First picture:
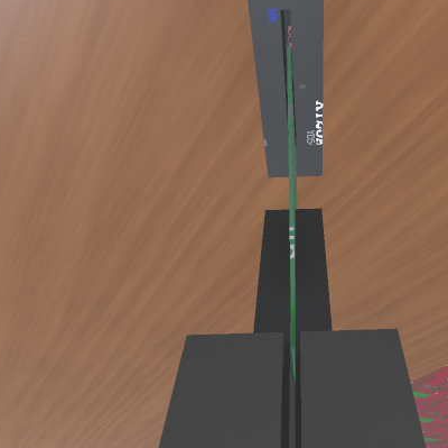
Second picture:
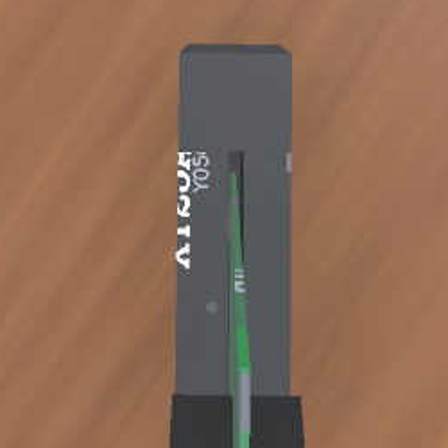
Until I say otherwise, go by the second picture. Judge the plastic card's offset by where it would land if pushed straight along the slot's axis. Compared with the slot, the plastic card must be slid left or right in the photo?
Right
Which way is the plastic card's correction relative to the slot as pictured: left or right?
Right
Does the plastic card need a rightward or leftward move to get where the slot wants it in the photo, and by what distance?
Rightward, 0.8 mm
